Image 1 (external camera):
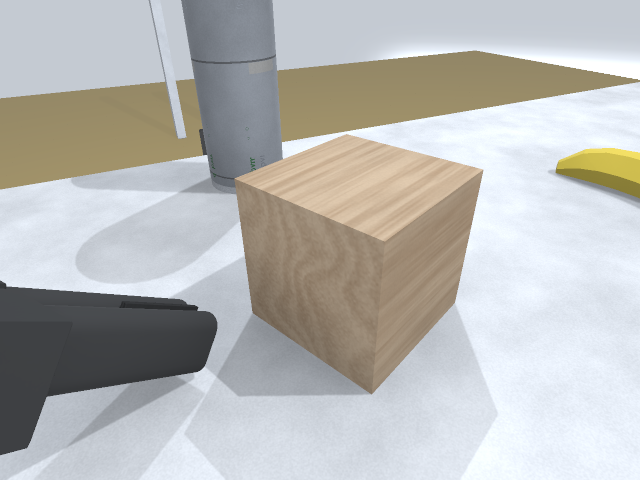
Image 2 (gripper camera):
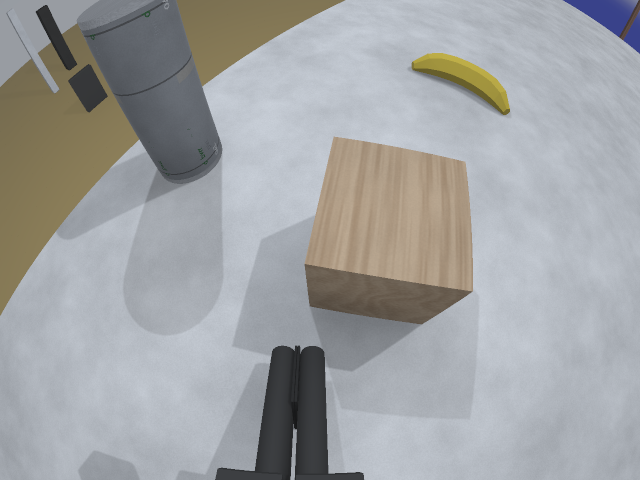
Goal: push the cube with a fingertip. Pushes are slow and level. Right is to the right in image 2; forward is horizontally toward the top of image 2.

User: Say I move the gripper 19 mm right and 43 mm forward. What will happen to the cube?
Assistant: It slides, and turns clockwise by about 10° (seen from above).

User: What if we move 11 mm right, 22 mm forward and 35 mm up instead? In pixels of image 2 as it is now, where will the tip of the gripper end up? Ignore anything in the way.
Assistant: (321, 302)

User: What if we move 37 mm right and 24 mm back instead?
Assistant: (374, 407)

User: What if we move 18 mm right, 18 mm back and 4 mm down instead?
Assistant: (334, 395)

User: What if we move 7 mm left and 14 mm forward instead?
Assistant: (284, 333)

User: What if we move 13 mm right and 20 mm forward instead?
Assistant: (325, 323)
